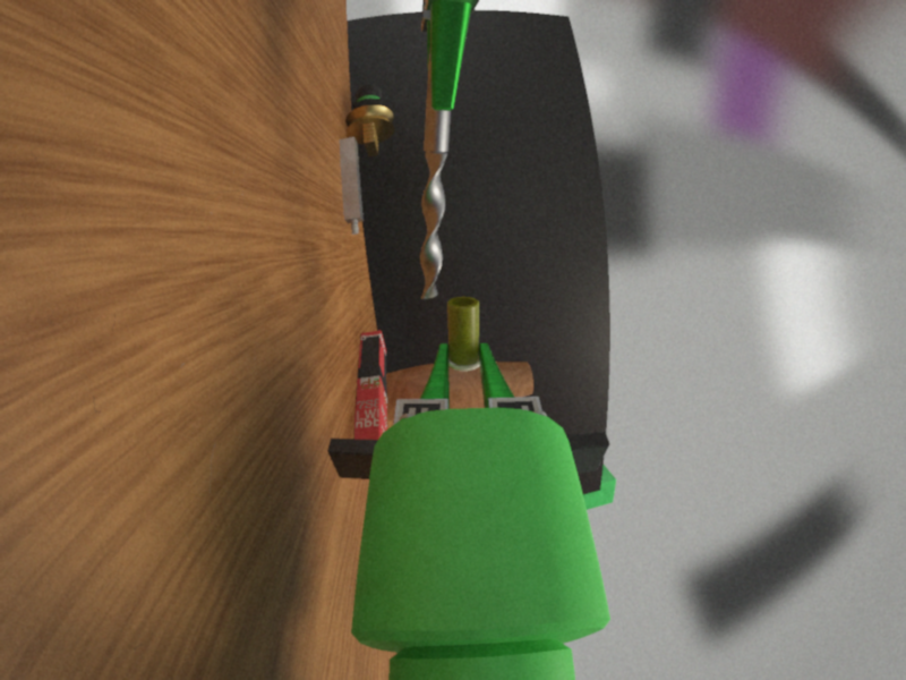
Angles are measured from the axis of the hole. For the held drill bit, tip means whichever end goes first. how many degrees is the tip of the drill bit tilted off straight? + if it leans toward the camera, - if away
-4°

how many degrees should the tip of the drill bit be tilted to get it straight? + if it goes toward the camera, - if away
+4°

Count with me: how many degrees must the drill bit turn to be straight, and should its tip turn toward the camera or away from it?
4 degrees, toward the camera.

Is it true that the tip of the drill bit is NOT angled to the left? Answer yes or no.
no

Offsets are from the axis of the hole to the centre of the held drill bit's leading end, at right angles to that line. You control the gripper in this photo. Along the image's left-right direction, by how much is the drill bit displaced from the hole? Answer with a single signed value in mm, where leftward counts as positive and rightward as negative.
+13.1 mm

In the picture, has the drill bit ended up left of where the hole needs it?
Yes

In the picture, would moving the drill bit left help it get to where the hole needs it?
No
